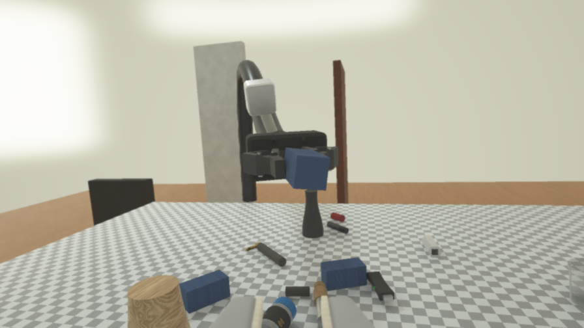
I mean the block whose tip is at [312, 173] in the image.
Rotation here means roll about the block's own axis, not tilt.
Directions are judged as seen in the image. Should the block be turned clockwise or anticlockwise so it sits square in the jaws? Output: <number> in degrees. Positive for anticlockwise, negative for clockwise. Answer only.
9
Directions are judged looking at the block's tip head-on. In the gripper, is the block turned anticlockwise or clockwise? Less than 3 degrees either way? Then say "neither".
Clockwise
